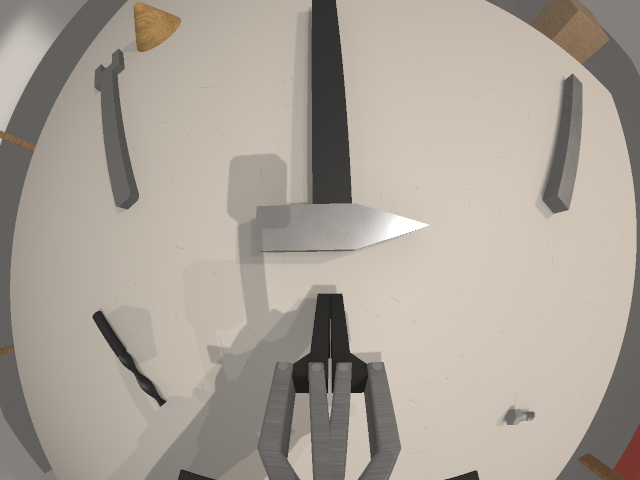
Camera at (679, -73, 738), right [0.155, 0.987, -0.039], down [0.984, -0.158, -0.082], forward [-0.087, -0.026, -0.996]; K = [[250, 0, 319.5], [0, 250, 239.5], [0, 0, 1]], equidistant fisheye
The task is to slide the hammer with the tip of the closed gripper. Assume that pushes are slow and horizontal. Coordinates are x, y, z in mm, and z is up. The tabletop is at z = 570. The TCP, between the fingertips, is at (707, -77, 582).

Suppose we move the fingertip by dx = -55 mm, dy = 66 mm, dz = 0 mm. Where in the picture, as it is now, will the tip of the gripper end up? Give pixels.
(414, 203)

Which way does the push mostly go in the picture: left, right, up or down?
up

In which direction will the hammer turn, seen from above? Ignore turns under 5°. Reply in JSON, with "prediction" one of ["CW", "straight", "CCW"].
{"prediction": "CCW"}

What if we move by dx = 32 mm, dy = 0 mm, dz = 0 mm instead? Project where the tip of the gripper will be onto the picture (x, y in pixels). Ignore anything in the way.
(337, 350)

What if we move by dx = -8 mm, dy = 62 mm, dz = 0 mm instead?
(422, 274)

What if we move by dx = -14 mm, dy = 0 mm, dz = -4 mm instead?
(326, 282)

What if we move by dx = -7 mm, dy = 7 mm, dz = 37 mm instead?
(341, 300)

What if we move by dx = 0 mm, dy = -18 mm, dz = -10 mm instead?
(304, 305)
